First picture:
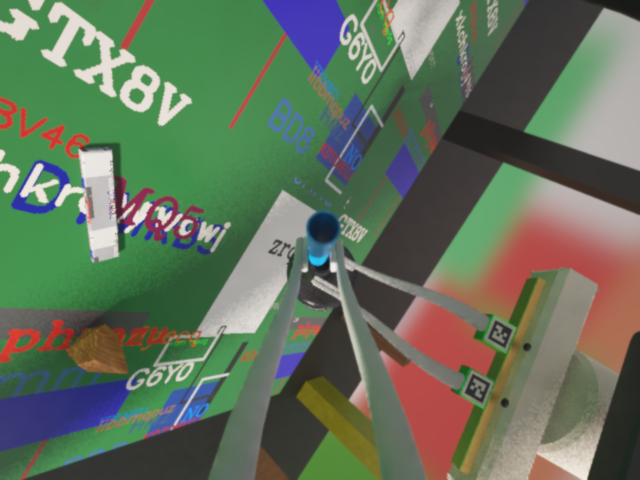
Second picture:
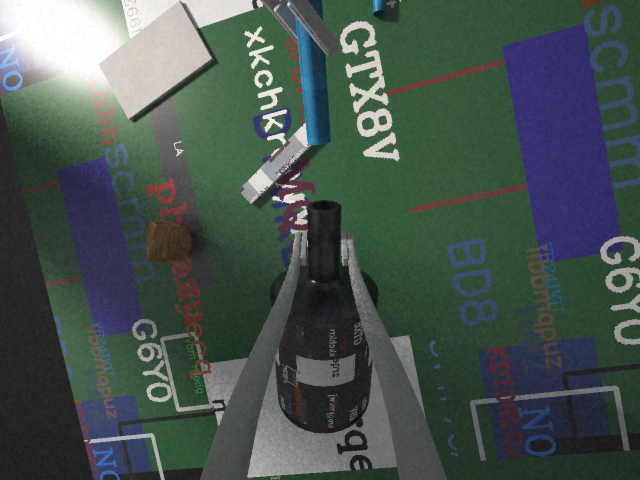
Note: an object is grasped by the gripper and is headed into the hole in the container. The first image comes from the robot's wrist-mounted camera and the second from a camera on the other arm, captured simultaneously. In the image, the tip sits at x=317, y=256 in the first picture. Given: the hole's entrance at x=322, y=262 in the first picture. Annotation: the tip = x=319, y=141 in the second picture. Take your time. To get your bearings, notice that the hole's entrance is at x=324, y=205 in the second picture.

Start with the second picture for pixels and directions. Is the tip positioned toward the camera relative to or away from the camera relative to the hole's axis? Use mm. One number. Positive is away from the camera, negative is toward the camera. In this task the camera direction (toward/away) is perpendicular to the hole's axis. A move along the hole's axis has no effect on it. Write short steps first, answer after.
Tip at x=319, y=141, hole at x=324, y=205
Gap along the axis ≈ 23.7 mm
Pushed straight in, it lands at x=319, y=203
Its miss has a component of 1.6 px away from the camera
Scale that way ≈ 0.89 px/mm
Offset = 1.6 / 0.89 = 1.8 mm
So: 1.8

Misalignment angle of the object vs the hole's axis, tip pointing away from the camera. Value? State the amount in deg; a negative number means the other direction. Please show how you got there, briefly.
If it were straight, the object would be seen about 80° from end-on
It's seen about 76° from end-on
Its back end leans 80 - 76 = 4° toward the camera, so its tip points away from the camera
So: 4

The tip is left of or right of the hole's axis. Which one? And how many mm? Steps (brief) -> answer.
Tip at x=319, y=141, hole at x=324, y=205
Gap along the axis ≈ 23.7 mm
Pushed straight in, it lands at x=319, y=203
Its miss has a component of 5.0 px left
Scale that way ≈ 2.58 px/mm
Offset = 5.0 / 2.58 = 1.9 mm
So: 1.9 mm left
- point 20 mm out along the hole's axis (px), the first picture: x=322, y=256
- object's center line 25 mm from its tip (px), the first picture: x=318, y=251
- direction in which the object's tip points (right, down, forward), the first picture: [-0.02, 0.13, 0.99]
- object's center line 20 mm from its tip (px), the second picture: x=314, y=81
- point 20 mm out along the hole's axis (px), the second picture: x=324, y=153
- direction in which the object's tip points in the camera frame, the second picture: [0.08, 0.87, 0.49]
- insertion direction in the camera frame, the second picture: [0.00, 0.90, 0.44]
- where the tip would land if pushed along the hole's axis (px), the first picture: x=318, y=264

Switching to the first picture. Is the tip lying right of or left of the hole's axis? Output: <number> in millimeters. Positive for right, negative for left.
-2.5
